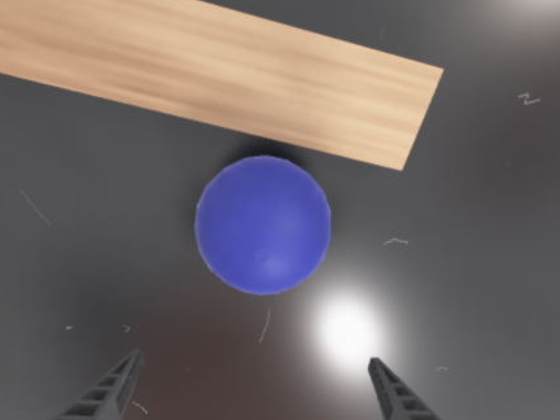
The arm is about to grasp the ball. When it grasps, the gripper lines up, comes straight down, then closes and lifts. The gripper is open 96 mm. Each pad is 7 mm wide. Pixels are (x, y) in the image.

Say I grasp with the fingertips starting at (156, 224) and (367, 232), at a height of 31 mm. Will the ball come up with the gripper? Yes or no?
Yes
